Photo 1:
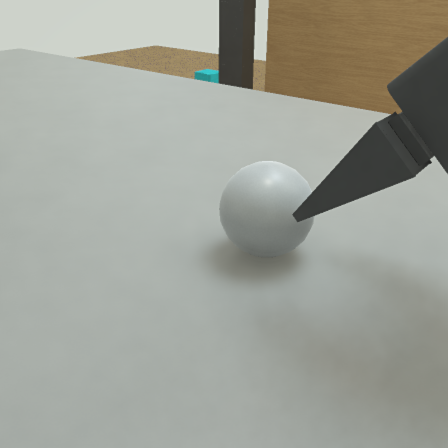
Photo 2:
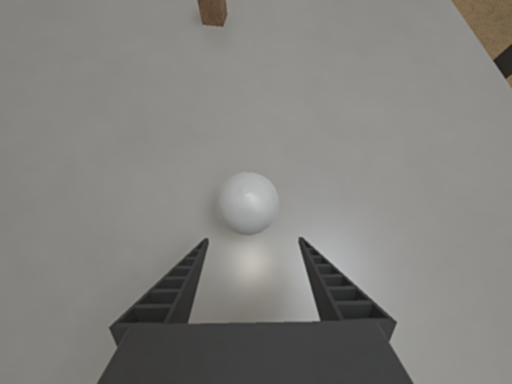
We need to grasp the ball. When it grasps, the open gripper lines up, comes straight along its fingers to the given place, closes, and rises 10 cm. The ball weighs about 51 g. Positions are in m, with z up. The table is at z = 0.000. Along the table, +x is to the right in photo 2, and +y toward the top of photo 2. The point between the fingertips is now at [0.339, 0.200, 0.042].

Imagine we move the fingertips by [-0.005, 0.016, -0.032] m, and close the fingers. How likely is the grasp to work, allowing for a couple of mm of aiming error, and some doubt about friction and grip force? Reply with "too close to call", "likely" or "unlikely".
unlikely

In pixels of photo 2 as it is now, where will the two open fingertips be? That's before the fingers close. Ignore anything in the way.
[212, 229] and [284, 228]

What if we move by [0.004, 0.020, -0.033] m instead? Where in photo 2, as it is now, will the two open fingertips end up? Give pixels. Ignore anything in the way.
[222, 224] and [293, 224]

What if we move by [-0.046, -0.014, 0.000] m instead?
[140, 261] and [234, 259]

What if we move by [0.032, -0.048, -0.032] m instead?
[252, 309] and [335, 308]

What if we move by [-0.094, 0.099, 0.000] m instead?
[116, 131] and [188, 131]

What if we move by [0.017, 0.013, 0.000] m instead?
[232, 222] and [318, 221]

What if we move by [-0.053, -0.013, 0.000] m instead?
[131, 259] and [225, 258]

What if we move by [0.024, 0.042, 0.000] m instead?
[243, 188] and [323, 187]
